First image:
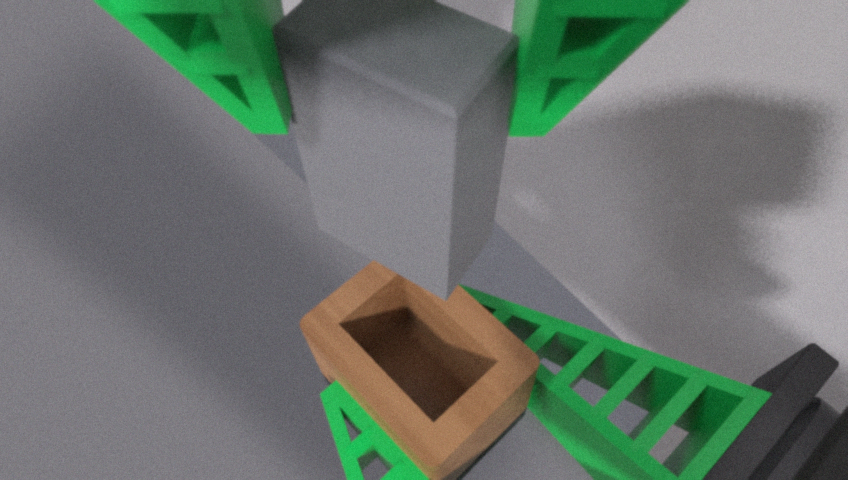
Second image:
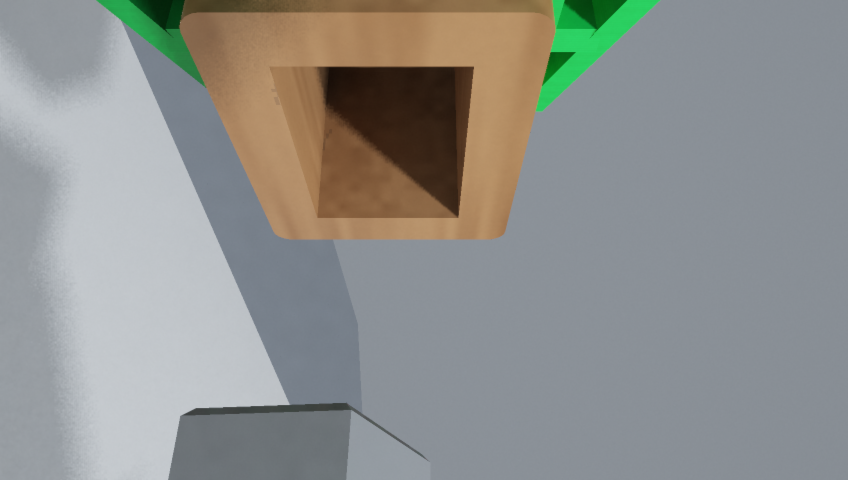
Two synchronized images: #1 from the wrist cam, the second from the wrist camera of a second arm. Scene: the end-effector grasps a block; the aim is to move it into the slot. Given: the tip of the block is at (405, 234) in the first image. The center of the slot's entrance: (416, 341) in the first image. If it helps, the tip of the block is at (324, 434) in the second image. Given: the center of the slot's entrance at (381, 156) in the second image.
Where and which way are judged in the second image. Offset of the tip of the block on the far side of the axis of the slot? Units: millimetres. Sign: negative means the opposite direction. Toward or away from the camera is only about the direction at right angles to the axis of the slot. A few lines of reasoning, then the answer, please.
The second image: tip at (324, 434), slot at (381, 156)
The first image: tip at (405, 234), slot at (416, 341)
Let g be the gap along the axis, d the offset away from the second image's camera, and s the offset to the right in the second image
s ≈ -3.8 mm
In the second image it looks 23.7 mm out along the axis: 0.84 g + 0.54 d + 0.02 s = 23.7
In the first image it looks 16.2 mm out along the axis: 0.4 g + 0.8 d - 0.45 s = 16.2
Solving: g = 24.6 mm, d = 5.8 mm
=> +5.8
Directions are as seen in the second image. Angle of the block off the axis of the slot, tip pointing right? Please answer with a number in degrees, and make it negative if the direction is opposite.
+2
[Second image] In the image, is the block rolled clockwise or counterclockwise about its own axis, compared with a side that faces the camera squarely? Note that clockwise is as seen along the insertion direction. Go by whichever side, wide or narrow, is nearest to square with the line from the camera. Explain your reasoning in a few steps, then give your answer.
Across its tip, its midline runs from (261, 436) to (390, 433)
Square to the camera, that would run from (254, 430) to (393, 438)
So it's rolled about 23° counterclockwise
=> Counterclockwise
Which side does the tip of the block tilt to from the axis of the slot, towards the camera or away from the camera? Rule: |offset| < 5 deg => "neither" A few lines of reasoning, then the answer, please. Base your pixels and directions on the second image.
If it were straight, the block would be seen about 81° from end-on
It's seen about 80° from end-on
Its back end leans 81 - 80 = 1° towards the camera, so its tip points away from the camera
=> neither
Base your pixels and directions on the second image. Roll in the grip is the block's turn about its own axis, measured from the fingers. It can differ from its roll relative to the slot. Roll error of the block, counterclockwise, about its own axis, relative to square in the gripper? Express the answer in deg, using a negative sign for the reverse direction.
-32
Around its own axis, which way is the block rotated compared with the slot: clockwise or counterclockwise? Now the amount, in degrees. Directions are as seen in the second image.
Counterclockwise, 14 deg
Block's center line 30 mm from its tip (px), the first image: (398, 93)
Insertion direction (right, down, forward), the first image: [0.04, 0.53, 0.85]
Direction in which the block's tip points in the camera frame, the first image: [0.00, 0.53, 0.85]
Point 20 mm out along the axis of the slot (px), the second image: (374, 366)
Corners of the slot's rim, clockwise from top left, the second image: (269, 66), (474, 66), (458, 218), (317, 218)
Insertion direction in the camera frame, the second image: [0.00, -0.90, 0.43]
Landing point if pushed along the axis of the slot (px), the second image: (340, 185)
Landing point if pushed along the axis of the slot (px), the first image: (414, 306)
